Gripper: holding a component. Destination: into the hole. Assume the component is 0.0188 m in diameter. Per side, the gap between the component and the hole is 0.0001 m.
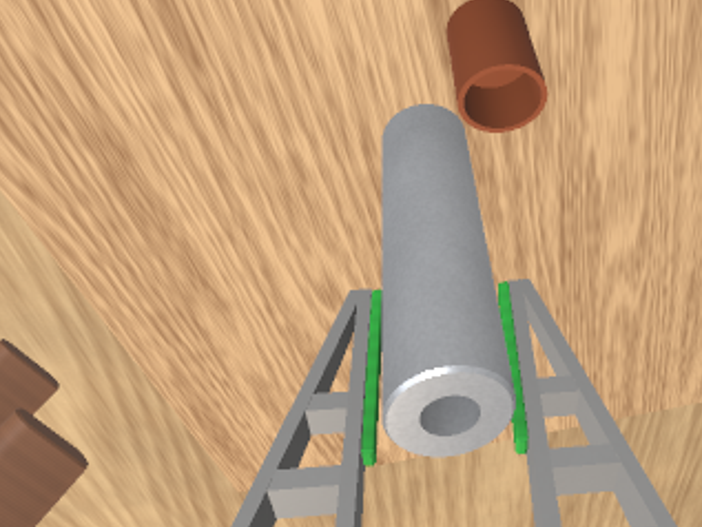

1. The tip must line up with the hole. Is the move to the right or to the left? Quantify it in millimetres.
right, 20 mm
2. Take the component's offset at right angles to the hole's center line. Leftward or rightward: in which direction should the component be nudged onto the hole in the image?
Rightward
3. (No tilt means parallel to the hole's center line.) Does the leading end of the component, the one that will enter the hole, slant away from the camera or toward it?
away
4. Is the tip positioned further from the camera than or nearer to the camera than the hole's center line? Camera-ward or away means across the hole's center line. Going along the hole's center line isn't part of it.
nearer
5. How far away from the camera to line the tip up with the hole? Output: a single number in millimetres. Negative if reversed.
+2
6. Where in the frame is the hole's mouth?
(502, 99)
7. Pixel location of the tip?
(424, 139)
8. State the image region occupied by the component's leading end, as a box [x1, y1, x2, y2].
[382, 104, 465, 172]
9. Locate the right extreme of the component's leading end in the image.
(465, 131)
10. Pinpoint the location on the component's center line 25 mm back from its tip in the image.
(431, 220)
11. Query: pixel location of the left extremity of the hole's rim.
(464, 106)
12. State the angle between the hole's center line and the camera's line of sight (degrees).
44 deg
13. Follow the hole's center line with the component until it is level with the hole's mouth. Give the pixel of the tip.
(421, 106)
